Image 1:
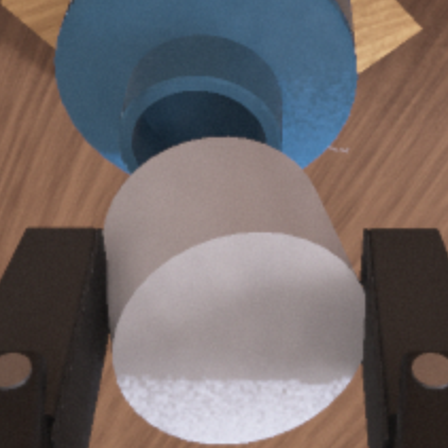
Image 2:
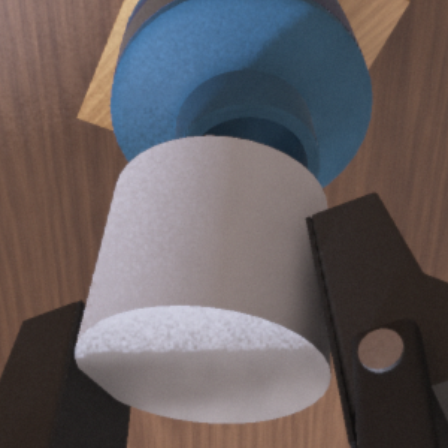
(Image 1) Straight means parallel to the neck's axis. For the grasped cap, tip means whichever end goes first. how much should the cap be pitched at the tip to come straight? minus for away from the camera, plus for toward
+11.5°
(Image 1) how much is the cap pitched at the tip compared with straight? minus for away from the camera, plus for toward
-11.5°
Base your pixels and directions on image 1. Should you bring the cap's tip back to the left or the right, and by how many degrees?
The right, 10.5°
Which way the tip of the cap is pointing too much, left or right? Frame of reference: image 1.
It points too much to the left.
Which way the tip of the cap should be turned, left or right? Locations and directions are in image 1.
It should be turned to the right.
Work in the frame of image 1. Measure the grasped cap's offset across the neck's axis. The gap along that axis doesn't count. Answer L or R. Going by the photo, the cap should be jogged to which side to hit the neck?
L
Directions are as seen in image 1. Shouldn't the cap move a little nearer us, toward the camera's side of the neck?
Yes
